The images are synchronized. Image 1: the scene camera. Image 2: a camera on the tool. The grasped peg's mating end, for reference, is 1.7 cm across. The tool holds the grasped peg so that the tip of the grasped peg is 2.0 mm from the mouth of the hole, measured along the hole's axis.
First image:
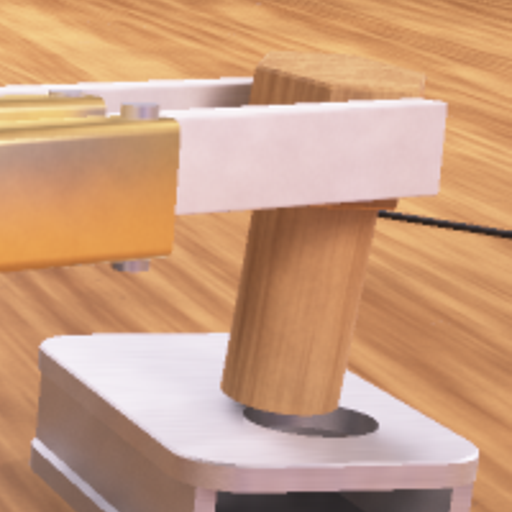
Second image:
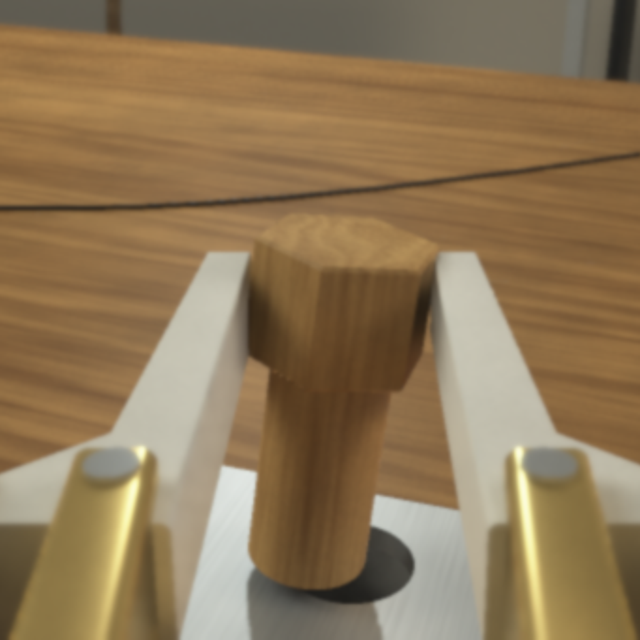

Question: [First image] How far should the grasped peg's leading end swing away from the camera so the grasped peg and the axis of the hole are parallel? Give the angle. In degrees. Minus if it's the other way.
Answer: -4
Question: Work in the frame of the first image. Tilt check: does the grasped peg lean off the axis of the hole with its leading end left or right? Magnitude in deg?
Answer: 4 deg left
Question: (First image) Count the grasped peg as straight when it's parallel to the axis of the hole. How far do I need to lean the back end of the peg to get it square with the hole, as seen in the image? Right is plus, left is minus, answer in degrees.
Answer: -4°
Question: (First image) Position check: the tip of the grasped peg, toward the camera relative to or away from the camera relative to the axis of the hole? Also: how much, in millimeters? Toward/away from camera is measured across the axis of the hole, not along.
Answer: 4 mm away
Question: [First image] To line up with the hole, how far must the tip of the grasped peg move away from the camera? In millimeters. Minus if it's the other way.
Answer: -4
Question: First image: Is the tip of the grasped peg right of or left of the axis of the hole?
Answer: Left
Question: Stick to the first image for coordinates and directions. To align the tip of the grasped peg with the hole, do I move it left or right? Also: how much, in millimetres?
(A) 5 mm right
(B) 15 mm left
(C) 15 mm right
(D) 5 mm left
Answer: A
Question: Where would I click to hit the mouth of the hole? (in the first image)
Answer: (310, 418)
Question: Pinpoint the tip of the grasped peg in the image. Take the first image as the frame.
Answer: (279, 394)
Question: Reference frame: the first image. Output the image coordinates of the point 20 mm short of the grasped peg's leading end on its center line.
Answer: (304, 261)
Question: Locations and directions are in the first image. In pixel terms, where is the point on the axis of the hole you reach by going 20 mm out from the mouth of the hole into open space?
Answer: (327, 281)
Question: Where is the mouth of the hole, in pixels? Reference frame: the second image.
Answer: (349, 560)
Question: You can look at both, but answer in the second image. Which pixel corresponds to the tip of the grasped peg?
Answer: (306, 551)
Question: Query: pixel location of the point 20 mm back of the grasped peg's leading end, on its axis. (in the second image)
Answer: (324, 426)
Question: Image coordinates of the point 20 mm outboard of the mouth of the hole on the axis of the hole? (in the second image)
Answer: (354, 437)
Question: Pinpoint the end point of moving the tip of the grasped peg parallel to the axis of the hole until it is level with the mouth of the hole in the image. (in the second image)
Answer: (306, 563)
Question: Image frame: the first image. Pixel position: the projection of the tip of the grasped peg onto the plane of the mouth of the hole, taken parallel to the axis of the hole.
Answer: (277, 408)
